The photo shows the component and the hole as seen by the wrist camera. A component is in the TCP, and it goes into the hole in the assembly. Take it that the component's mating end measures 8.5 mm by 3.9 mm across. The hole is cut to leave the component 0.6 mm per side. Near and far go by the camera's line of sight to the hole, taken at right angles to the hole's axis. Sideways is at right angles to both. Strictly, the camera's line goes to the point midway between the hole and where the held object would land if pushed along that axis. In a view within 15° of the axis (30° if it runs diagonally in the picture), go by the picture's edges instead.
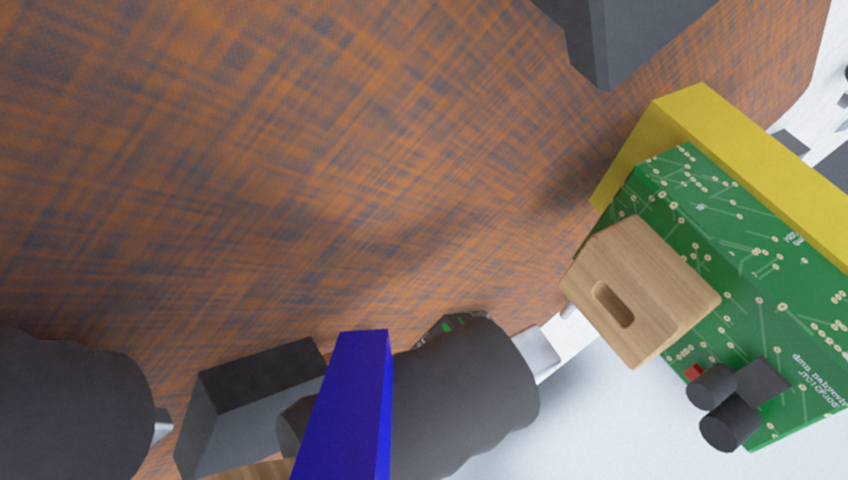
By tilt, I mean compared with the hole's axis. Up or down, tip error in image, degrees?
Down 2.0°

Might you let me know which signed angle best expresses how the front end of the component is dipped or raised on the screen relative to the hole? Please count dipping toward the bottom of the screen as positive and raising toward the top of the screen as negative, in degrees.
+2.0°

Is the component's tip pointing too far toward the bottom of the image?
Yes

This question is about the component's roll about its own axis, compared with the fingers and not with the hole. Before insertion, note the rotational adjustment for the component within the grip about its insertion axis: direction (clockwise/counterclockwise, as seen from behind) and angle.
Counterclockwise, 30.8°

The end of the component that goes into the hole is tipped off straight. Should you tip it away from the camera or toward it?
toward

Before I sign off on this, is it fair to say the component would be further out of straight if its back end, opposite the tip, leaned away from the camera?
No

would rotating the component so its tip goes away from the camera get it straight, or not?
no

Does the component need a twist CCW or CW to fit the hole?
It needs a 3.5° twist CCW.

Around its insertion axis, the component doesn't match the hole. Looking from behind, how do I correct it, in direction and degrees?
Counter-clockwise by 3.5°

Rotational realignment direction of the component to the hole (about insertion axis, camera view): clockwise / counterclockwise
counterclockwise
